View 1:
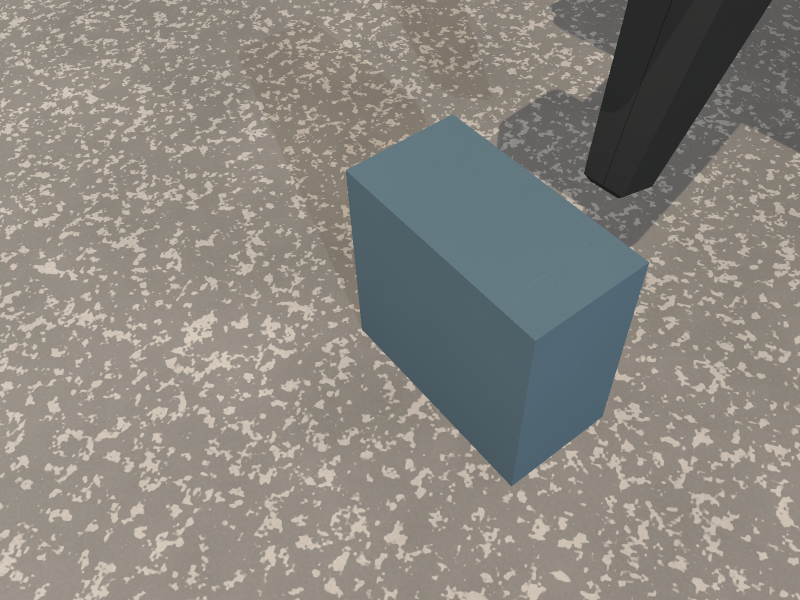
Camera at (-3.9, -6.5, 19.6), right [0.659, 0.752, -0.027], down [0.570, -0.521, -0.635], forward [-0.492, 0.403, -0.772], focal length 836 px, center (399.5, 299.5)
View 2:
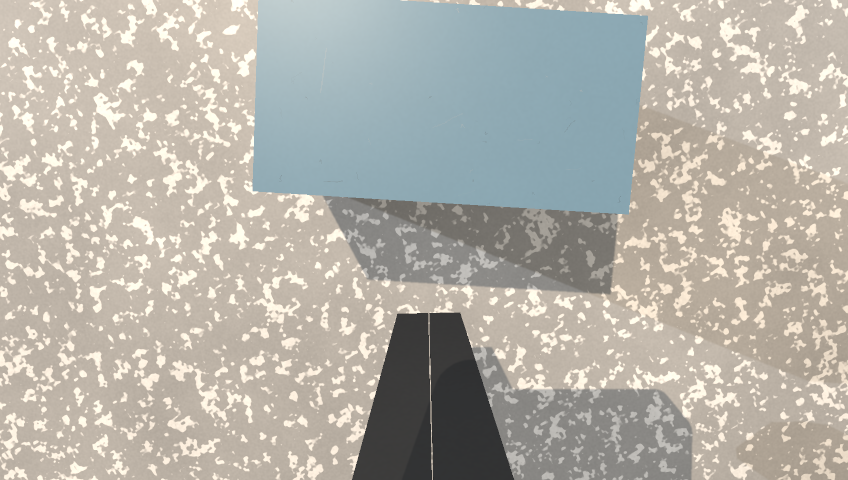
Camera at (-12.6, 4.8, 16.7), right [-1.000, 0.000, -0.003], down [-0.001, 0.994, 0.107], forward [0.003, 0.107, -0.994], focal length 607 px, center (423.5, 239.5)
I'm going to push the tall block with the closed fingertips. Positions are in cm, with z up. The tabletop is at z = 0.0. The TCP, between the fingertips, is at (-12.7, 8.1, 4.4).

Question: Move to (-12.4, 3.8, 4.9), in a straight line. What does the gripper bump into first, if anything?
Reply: The tall block
